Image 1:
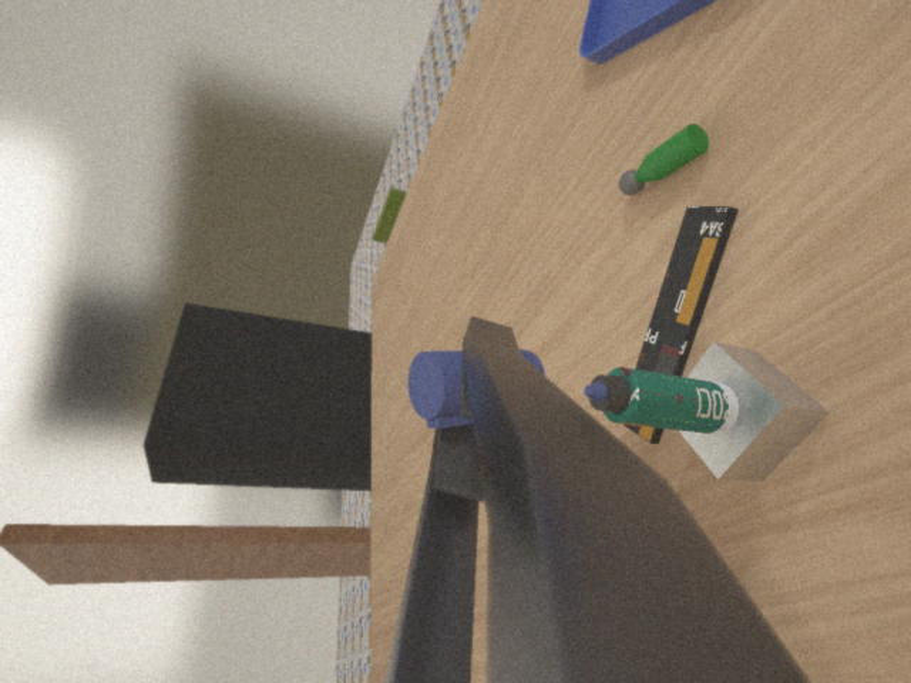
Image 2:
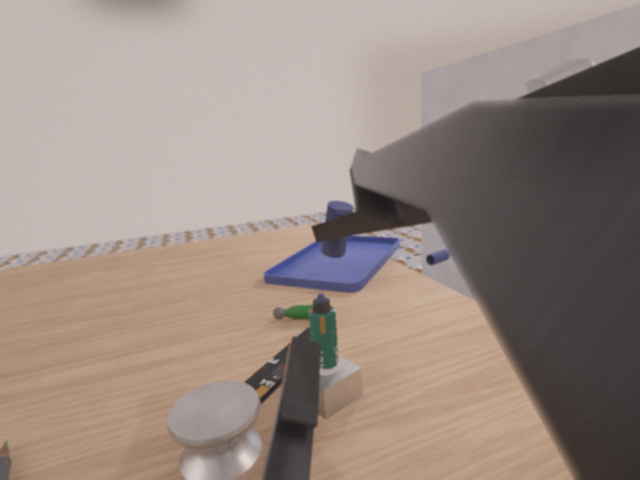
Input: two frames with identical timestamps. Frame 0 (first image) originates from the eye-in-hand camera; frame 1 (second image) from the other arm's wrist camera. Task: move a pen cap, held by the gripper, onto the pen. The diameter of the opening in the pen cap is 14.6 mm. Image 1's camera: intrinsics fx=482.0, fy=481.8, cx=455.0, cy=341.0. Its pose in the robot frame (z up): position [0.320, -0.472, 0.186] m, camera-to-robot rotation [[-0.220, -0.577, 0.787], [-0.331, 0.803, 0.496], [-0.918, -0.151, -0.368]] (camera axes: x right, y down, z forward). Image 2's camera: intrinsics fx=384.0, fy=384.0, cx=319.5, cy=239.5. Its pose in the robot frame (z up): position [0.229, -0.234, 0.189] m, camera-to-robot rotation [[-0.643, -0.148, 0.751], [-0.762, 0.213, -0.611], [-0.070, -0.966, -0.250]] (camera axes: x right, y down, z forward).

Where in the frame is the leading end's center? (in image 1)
(525, 378)
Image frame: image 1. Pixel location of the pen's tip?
(588, 390)
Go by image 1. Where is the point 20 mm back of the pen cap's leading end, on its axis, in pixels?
(470, 382)
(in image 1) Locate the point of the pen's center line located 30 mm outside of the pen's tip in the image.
(509, 380)
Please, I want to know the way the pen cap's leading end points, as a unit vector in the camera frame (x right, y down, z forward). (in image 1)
[0.81, 0.00, 0.58]
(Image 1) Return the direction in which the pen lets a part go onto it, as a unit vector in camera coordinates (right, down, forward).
[0.92, 0.15, 0.37]
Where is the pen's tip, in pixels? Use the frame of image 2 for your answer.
(320, 294)
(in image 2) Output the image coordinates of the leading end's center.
(332, 252)
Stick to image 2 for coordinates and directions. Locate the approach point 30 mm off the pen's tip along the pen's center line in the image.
(317, 253)
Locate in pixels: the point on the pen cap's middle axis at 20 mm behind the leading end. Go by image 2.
(337, 225)
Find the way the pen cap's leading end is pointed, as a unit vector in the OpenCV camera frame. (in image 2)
[-0.13, 0.89, 0.44]
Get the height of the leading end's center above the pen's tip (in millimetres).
30.8
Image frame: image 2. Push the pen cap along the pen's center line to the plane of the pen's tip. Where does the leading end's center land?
(335, 294)
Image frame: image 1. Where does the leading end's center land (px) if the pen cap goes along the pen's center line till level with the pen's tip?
(609, 390)
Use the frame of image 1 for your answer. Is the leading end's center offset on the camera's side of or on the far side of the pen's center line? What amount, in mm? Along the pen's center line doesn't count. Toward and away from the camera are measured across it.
10.5 mm to the camera's side
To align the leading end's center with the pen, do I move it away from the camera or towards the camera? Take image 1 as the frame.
away
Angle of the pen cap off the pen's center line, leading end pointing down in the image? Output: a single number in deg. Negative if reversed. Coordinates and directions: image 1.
-9
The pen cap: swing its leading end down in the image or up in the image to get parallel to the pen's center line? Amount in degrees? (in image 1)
9 deg down
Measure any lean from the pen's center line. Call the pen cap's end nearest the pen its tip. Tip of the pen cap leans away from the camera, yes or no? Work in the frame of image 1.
Yes
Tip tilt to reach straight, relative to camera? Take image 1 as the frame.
14° toward the camera.
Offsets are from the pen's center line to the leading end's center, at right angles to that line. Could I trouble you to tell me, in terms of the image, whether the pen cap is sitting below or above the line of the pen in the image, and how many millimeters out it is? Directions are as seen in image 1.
Above, 1.0 mm
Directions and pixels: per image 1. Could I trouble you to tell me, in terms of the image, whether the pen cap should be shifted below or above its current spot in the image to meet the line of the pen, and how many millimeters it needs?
Below, 1.0 mm
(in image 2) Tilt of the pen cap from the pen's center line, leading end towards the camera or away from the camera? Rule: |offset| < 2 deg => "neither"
away
